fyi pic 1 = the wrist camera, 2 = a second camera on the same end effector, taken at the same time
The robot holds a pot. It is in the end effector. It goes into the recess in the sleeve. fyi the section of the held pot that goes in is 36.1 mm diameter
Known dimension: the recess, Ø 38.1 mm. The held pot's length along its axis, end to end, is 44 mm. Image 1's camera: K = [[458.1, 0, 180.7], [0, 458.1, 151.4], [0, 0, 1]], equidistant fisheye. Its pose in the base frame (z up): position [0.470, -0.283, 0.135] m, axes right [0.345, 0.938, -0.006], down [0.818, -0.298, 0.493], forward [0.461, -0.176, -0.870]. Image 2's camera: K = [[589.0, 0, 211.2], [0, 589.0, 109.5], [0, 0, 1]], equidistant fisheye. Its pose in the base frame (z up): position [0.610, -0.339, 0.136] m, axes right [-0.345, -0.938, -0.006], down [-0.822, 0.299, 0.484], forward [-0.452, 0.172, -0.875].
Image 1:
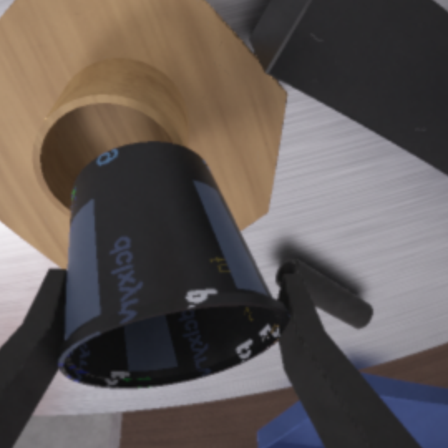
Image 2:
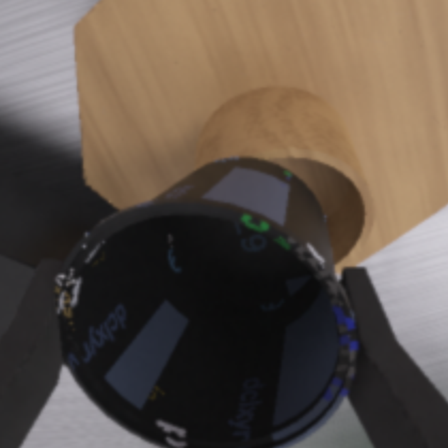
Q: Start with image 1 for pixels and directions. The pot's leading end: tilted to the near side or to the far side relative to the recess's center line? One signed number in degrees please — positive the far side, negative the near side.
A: -14
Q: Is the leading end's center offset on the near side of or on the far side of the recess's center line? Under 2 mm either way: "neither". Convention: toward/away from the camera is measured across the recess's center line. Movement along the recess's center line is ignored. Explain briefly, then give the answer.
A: Image 1: leading end at (142, 191), recess at (108, 168)
Image 2: leading end at (244, 235), recess at (284, 225)
Let g be the gap along the axis, d the offset away from image 1's camera, and s the offset to the right in image 1
s ≈ 9.8 mm
In image 1 it looks 3.5 mm out along the axis: 0.54 g + 0.84 d - 0.06 s = 3.5
In image 2 it looks 0.9 mm out along the axis: 0.65 g - 0.69 d - 0.3 s = 0.9
Solving: g = 6.6 mm, d = 0.6 mm
Final answer: neither
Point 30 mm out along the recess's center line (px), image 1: (89, 242)
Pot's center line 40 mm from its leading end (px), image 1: (173, 339)
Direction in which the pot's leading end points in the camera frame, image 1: [-0.21, -0.71, 0.67]
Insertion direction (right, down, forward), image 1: [0.01, -0.49, 0.87]
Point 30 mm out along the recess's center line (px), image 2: (297, 325)
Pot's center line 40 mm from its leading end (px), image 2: (202, 335)
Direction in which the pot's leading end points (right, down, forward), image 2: [0.22, -0.20, 0.96]
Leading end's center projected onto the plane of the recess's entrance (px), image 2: (243, 216)
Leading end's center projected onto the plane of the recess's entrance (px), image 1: (144, 177)
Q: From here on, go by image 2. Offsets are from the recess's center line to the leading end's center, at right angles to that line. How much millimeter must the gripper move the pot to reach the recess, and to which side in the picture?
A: 9.0 mm to the right
